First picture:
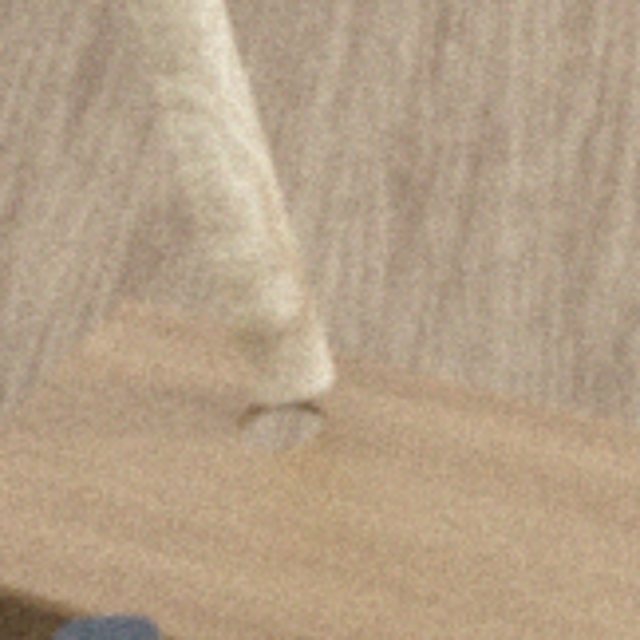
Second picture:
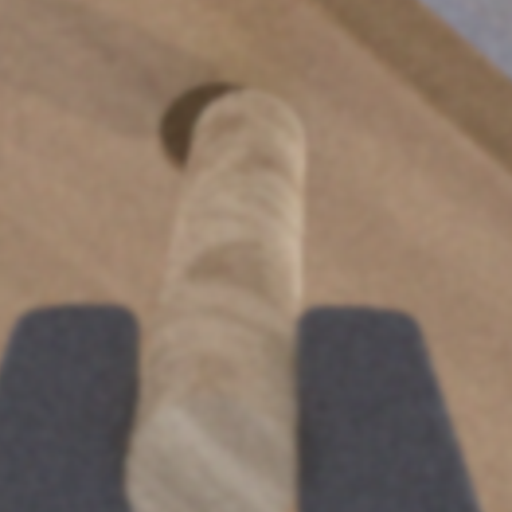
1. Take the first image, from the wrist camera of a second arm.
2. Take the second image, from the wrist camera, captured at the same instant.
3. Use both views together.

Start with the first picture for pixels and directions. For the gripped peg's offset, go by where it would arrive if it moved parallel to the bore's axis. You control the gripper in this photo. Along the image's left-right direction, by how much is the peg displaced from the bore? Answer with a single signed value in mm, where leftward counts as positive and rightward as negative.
-2.2 mm
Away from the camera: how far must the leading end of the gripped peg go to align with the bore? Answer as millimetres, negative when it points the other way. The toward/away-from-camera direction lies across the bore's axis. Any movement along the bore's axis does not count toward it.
-1.1
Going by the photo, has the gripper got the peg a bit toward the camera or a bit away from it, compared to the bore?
A bit away from the camera, 1.1 mm.
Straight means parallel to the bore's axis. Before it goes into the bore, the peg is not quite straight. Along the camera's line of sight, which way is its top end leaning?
Away from the camera
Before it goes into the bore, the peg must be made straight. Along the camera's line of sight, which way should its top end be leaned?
Toward the camera
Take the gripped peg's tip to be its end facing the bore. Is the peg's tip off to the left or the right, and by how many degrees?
The right, 5.8°
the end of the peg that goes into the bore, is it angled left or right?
right
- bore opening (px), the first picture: (280, 423)
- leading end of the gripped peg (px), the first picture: (294, 385)
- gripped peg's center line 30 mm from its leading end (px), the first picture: (210, 115)
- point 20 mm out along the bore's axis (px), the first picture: (249, 268)
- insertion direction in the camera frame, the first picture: [0.06, 0.78, 0.62]
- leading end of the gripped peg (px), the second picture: (248, 145)
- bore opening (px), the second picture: (216, 133)
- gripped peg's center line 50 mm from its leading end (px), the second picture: (226, 340)
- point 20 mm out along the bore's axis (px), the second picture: (227, 268)
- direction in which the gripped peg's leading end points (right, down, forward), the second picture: [0.01, -0.16, 0.99]
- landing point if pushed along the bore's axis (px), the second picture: (246, 122)
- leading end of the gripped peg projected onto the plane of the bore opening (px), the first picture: (299, 412)
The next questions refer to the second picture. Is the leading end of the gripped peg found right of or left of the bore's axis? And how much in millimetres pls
right, 2.4 mm
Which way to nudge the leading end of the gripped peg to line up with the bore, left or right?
left
